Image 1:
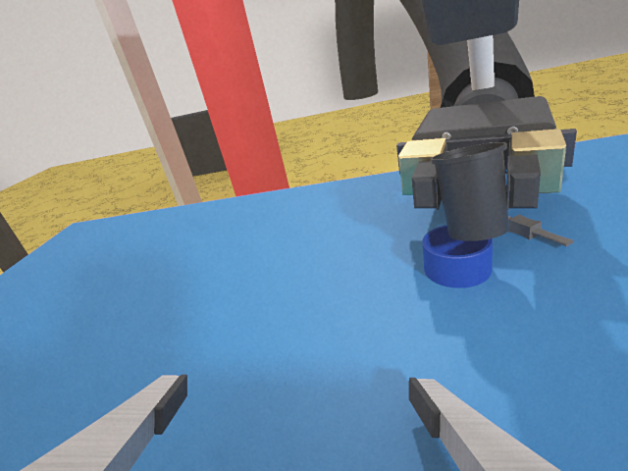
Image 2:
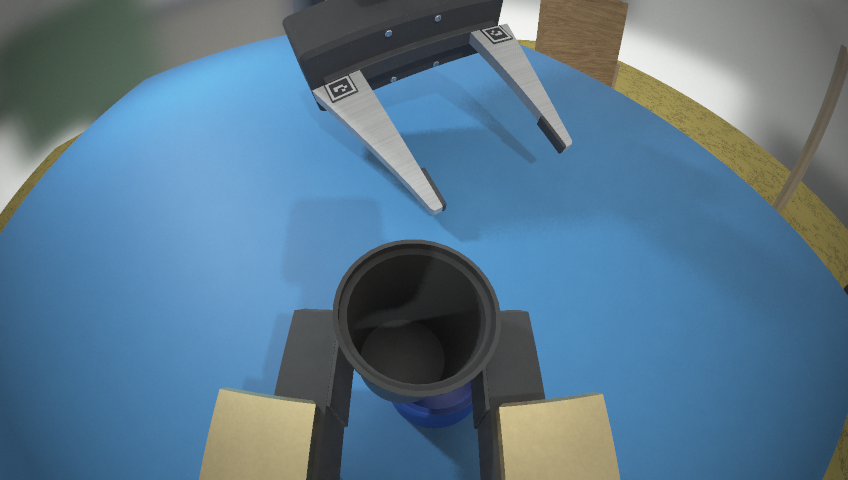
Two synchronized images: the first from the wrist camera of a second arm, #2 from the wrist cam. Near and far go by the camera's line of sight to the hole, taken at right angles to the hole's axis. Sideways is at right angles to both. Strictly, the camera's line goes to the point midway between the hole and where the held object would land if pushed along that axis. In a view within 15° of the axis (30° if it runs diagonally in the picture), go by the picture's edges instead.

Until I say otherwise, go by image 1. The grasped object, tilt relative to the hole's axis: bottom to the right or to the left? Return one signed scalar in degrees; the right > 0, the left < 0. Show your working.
Bottom at (478, 231)
30 mm back along its center line: (469, 170)
If it were straight, that would be at (478, 173)
The difference has a component of 8.8 px to the left
At about 2.41 px/mm, that's 8.8 / 2.41 = 3.7 mm
Its top leans asin(3.7 / 30) = 7° that way, so its bottom points to the right
=> 7

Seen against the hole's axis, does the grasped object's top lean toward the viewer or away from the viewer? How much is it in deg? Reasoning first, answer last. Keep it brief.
Bottom at (478, 231)
30 mm back along its center line: (469, 170)
If it were straight, that would be at (478, 173)
The difference has a component of 4.9 px away from the viewer
At about 0.83 px/mm, that's 4.9 / 0.83 = 5.9 mm
Its top leans asin(5.9 / 30) = 11° that way, so its bottom points toward the viewer
=> 11 degrees away
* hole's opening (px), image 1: (456, 239)
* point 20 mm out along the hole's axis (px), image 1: (455, 203)
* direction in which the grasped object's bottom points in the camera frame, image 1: [0.25, 0.94, 0.24]
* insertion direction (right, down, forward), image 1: [0.21, 0.86, 0.46]
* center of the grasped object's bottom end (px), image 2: (402, 359)
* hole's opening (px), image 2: (436, 364)
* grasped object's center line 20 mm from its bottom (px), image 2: (409, 340)
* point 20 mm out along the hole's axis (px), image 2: (438, 333)
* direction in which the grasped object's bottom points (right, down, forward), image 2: [-0.14, 0.56, 0.82]
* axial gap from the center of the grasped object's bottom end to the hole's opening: 5.0 mm
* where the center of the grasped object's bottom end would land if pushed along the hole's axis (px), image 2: (403, 365)
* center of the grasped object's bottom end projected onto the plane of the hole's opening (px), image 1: (478, 239)

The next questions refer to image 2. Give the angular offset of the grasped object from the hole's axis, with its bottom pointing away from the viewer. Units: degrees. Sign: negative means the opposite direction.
11

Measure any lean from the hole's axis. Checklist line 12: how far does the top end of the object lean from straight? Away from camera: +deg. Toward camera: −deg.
-11°
